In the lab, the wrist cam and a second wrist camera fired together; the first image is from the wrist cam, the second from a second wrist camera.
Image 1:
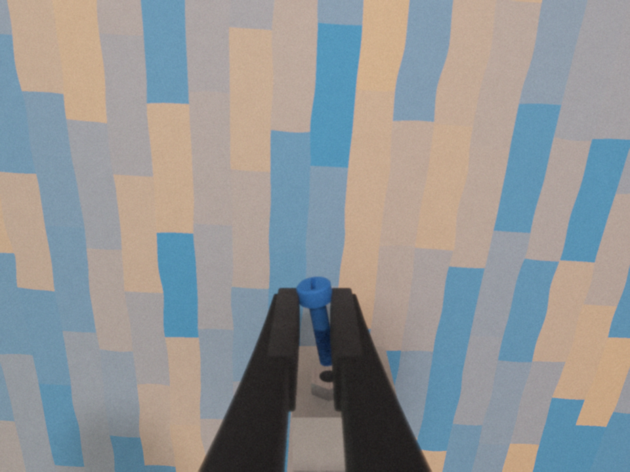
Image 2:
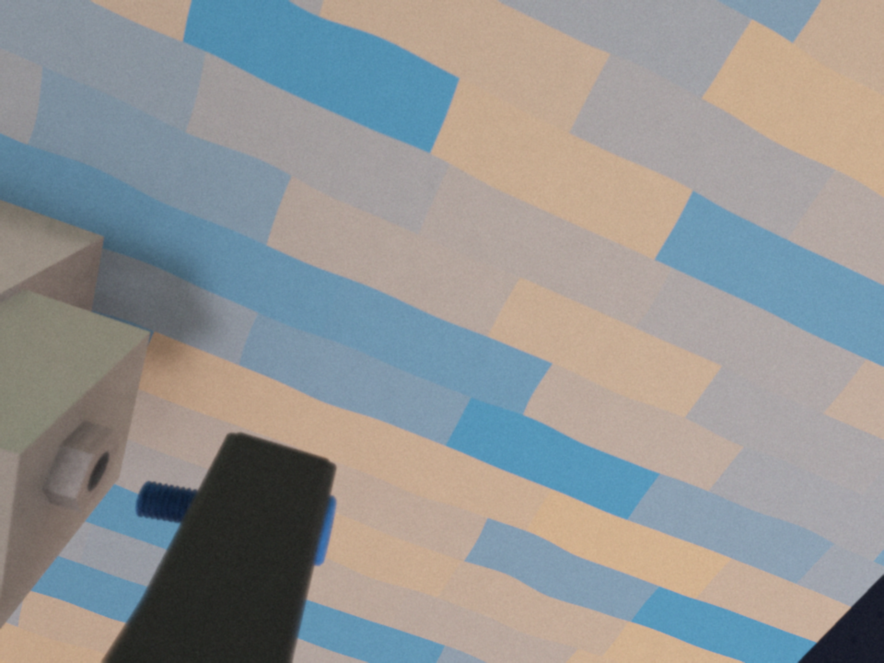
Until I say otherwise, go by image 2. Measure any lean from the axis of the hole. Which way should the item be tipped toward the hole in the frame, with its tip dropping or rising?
rising

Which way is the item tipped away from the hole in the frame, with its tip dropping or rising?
dropping

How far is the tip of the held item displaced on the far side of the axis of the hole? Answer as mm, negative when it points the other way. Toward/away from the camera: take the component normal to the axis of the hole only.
-3

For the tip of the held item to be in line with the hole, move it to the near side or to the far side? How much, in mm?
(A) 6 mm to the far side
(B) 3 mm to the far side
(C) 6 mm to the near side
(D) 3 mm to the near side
B

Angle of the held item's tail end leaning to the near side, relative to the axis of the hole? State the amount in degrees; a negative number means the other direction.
7

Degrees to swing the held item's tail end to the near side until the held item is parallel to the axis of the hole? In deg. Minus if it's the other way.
-7
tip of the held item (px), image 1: (328, 361)
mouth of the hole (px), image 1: (328, 376)
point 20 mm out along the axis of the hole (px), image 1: (329, 329)
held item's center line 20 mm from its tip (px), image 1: (318, 312)
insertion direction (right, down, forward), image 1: [0.00, 0.93, 0.36]
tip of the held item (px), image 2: (142, 498)
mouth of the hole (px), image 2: (98, 471)
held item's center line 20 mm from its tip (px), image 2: (264, 519)
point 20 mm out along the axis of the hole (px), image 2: (215, 507)
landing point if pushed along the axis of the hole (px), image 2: (88, 481)
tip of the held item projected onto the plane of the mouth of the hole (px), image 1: (327, 382)
